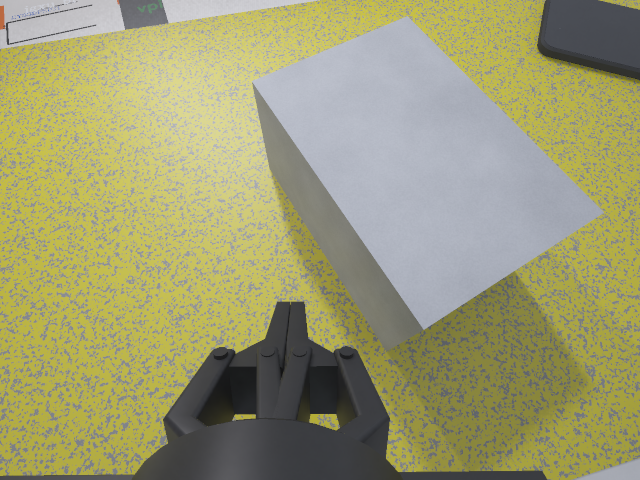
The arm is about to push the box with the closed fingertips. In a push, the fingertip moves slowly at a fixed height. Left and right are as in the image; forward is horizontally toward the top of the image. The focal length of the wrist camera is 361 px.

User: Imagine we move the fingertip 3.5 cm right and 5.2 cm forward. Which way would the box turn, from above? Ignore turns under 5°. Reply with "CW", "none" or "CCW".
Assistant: none
